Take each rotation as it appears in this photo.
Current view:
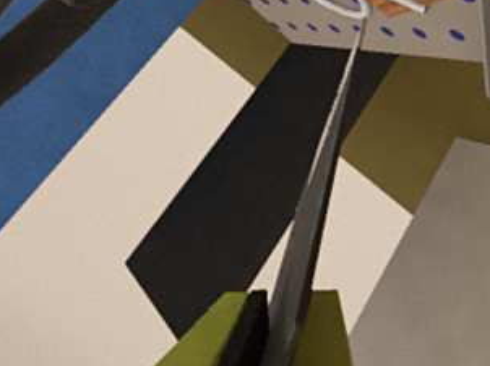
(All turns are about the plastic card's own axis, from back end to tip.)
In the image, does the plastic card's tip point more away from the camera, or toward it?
away

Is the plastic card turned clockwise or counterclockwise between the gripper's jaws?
clockwise
